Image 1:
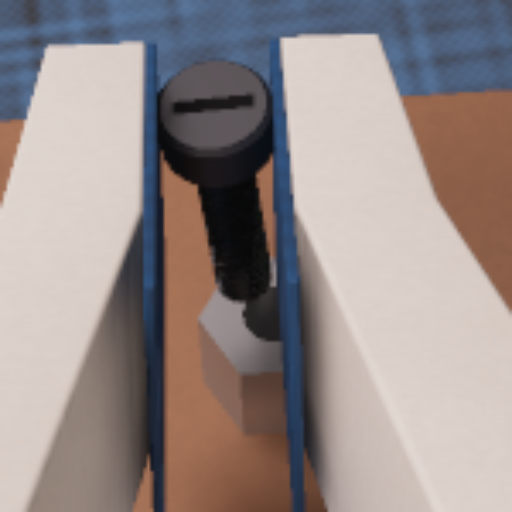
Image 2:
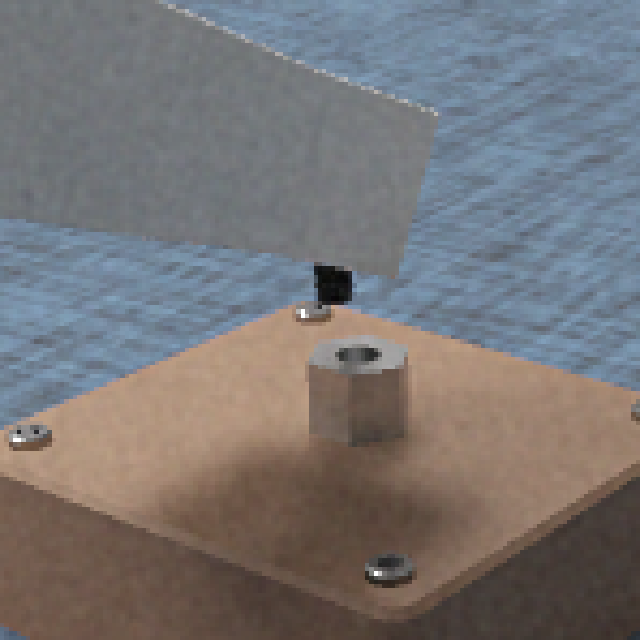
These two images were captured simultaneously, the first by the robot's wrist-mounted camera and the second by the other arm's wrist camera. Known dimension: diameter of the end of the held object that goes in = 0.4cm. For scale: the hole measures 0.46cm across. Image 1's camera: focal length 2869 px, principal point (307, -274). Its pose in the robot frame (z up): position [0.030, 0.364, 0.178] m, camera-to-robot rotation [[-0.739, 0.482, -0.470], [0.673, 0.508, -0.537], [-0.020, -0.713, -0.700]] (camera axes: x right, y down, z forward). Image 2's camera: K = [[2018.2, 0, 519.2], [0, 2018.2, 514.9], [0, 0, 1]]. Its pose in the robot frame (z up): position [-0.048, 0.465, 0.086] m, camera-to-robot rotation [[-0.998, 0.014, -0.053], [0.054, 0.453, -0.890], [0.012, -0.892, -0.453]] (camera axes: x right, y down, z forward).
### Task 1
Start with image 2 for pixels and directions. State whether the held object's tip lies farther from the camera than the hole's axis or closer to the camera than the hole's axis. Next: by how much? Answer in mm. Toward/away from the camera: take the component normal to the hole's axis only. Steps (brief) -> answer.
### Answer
Image 2: tip at (335, 299), hole at (358, 354)
Image 1: tip at (244, 279), hole at (275, 313)
Let g be the gap along the axis, d the offset away from image 2's camera, and s the offset to the right in image 2
s ≈ -2.2 mm
In image 2 it looks 5.6 mm out along the axis: 0.92 g + 0.38 d = 5.6
In image 1 it looks -2.0 mm across the axis (right is positive): -0.66 d + 0.75 s = -2.0
Solving: g = 5.9 mm, d = 0.5 mm
Answer: 0.5 mm farther
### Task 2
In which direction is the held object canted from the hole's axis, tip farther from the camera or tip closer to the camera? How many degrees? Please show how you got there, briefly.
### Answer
If it were straight, the held object would be seen about 69° from end-on
It's seen about 70° from end-on
Its rear end leans 70 - 69 = 1° farther from the camera, so its tip points closer to the camera
Answer: 1° closer
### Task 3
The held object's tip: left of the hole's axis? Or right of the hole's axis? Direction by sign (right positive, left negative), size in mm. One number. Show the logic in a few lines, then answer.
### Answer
Tip at (335, 299), hole at (358, 354)
Gap along the axis ≈ 5.8 mm
Pushed straight in, it lands at (337, 352)
Its miss has a component of 21.5 px left
Scale that way ≈ 9.91 px/mm
Offset = 21.5 / 9.91 = 2.2 mm
Answer: -2.2
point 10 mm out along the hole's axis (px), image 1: (271, 229)
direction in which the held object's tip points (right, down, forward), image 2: [0.06, 0.90, 0.44]
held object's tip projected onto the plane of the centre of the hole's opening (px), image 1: (247, 327)
